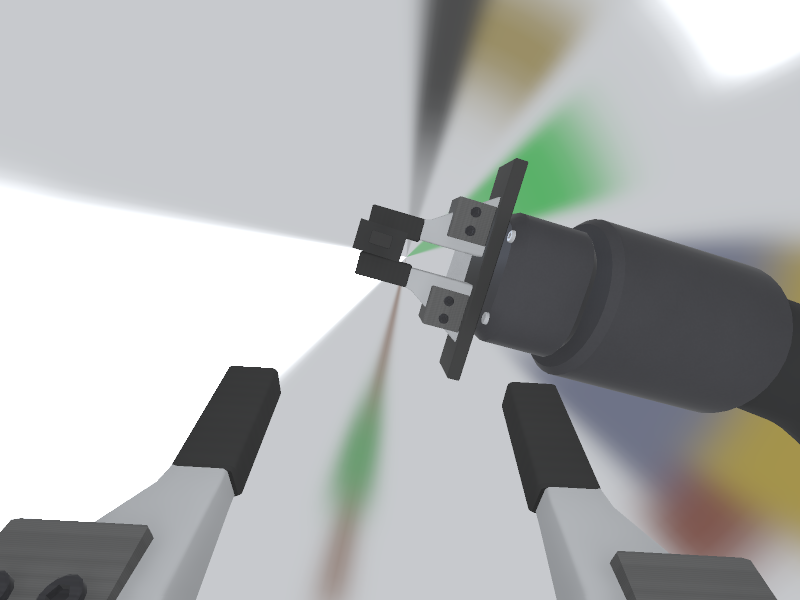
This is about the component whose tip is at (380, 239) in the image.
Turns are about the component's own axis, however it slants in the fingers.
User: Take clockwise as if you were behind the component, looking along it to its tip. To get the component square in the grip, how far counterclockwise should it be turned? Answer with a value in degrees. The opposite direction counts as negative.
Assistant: -2
